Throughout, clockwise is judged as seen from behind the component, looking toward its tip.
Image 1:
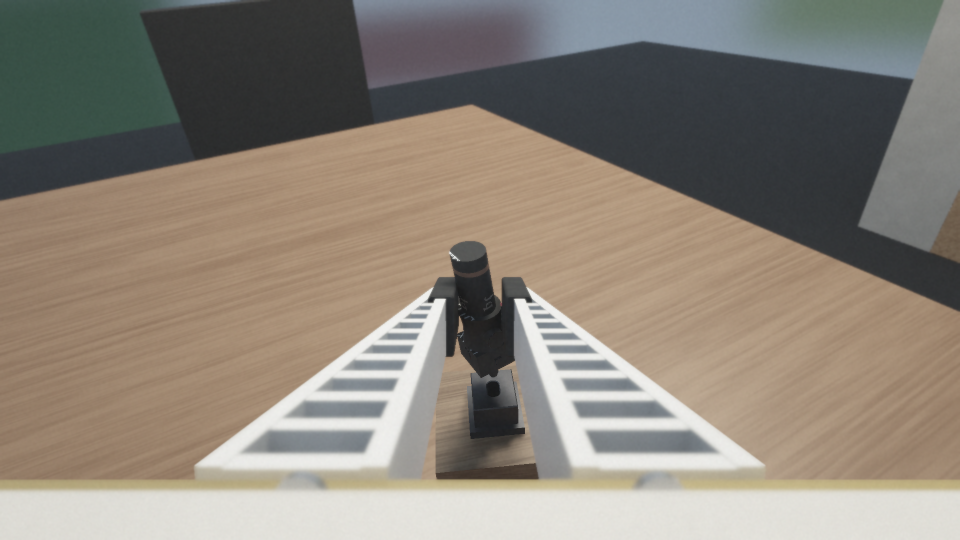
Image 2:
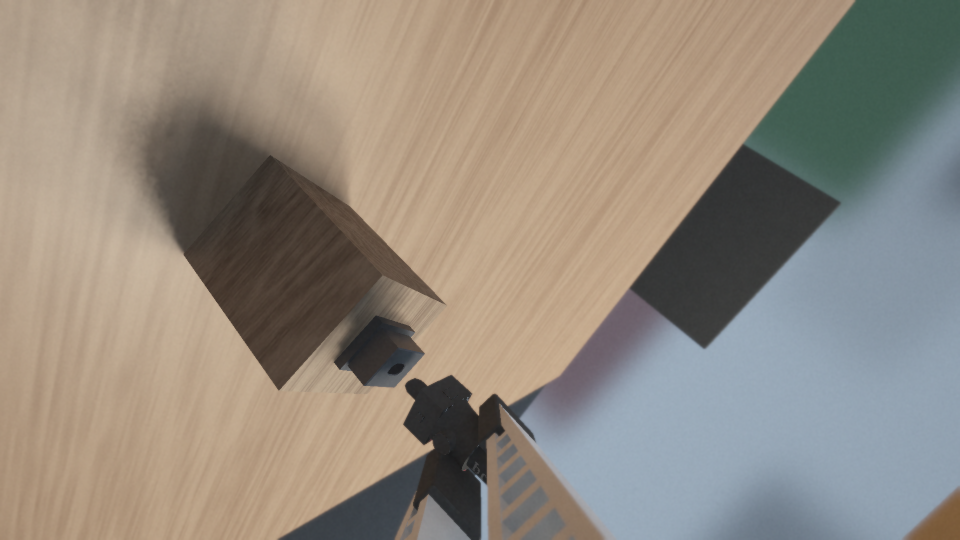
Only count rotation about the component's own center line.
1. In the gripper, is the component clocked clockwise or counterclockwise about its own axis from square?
Counterclockwise
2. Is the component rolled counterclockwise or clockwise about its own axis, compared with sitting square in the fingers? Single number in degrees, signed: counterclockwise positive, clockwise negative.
28
